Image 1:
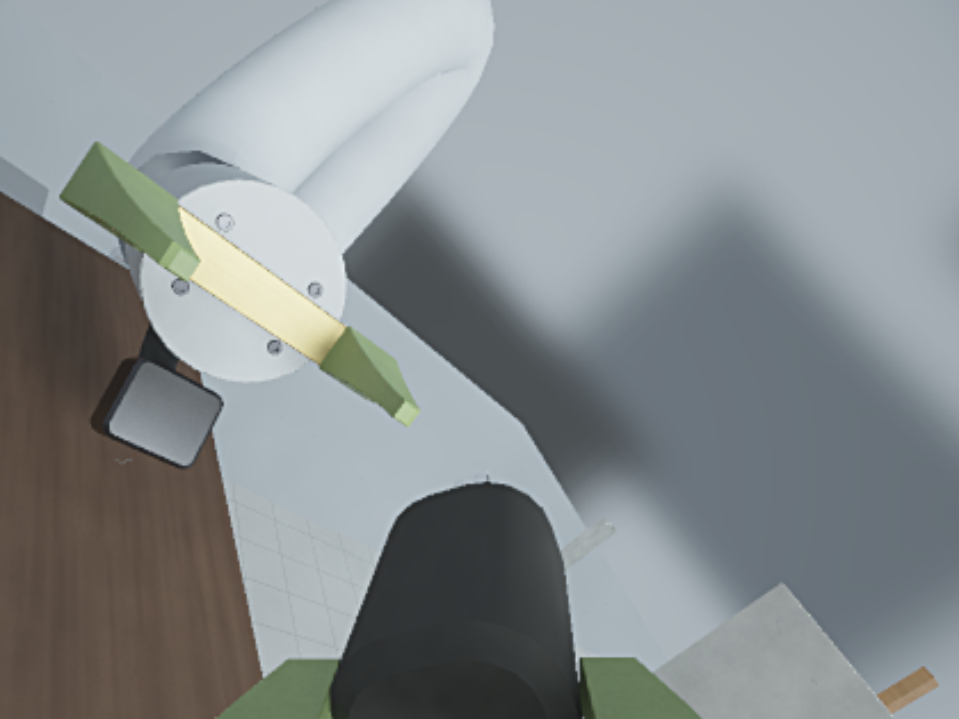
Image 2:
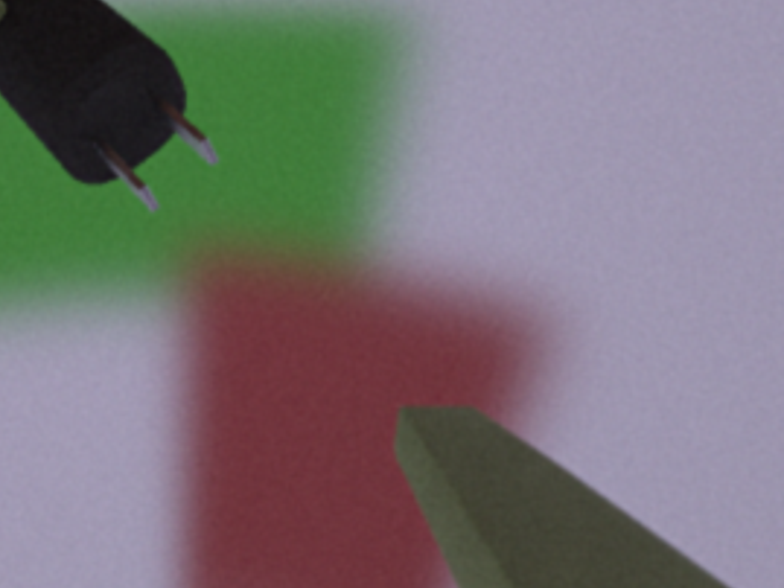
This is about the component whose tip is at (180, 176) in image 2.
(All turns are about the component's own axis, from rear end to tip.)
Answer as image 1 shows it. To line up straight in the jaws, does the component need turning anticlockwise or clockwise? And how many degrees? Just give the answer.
17° clockwise
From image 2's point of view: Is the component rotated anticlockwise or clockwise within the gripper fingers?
Clockwise
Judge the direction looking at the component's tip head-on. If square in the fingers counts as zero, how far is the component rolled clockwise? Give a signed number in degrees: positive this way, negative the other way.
+17
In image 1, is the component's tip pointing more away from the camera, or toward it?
Away
